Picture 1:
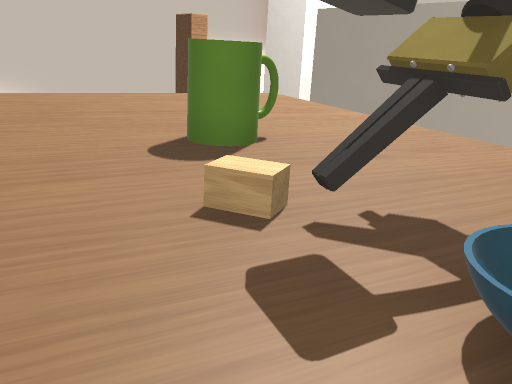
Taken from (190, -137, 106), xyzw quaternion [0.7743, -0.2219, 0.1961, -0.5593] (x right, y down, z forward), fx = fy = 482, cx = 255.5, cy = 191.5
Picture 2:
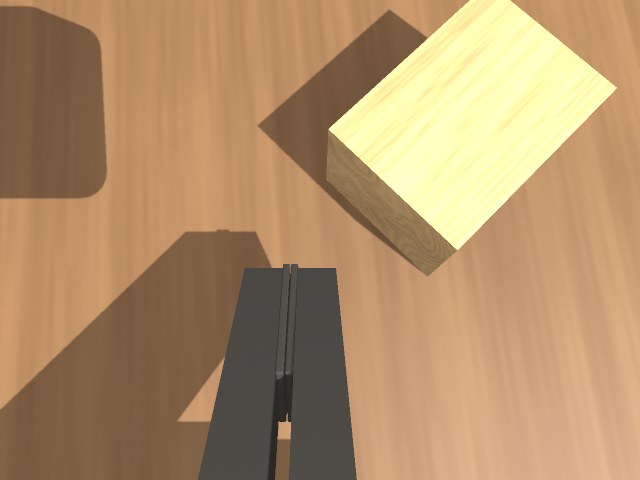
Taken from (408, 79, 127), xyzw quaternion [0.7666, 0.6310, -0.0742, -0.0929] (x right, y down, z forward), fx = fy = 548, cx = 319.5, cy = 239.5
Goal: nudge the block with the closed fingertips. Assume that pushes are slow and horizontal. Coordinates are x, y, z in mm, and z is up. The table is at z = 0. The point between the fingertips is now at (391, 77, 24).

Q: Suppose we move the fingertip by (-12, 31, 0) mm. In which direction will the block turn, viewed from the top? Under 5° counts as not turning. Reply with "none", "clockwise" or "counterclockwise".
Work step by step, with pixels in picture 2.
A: The push goes from (291, 287) to (433, 196).
In picture 2, it goes mostly right.
The center of mass is at (456, 138). Projected to the push's height, it's at (468, 118).
The push's line passes below the center of mass.
Pushing right, below the center of mass, turns it counterclockwise.
Answer: counterclockwise
